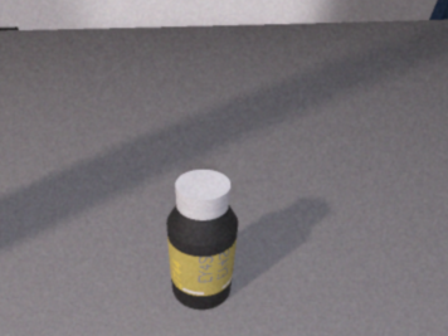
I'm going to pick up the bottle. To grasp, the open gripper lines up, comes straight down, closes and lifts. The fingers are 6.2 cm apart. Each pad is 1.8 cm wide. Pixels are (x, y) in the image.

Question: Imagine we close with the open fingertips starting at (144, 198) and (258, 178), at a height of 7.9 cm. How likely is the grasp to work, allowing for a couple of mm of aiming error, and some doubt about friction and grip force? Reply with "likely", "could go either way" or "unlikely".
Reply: could go either way
